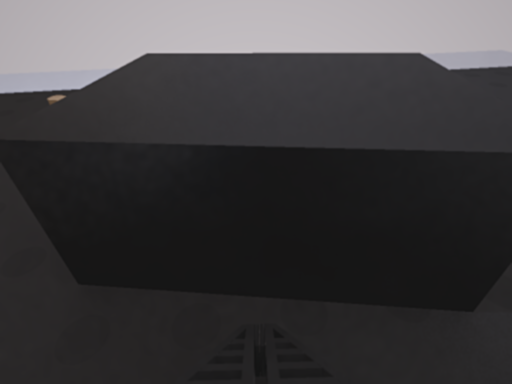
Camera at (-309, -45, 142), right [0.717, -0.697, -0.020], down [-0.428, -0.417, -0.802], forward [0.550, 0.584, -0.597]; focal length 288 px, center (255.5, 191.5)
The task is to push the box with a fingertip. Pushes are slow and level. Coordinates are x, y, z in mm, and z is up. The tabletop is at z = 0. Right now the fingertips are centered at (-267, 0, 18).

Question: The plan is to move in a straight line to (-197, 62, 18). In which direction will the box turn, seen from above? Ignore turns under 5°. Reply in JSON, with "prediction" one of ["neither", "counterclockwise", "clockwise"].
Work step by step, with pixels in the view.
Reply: The push goes from (259, 337) to (269, 200).
In the view, it goes mostly up.
The center of mass is at (272, 152). Projected to the push's height, it's at (271, 186).
The push's line passes through the center of mass.
Pushing up, through the center of mass, slides it with almost no turn.
Answer: {"prediction": "neither"}

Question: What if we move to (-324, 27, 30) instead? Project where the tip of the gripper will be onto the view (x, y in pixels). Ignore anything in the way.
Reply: (88, 382)

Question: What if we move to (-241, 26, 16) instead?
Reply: (259, 270)

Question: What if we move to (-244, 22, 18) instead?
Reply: (261, 274)

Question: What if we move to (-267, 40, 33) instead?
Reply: (200, 263)
